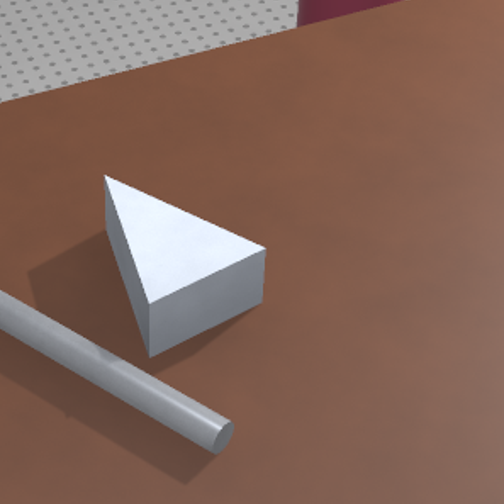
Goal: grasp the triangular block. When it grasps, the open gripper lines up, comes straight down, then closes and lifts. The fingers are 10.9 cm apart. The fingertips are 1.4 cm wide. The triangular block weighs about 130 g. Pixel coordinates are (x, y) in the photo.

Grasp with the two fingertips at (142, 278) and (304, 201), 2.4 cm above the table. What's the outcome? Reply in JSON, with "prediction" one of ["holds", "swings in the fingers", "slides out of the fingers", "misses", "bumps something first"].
{"prediction": "bumps something first"}
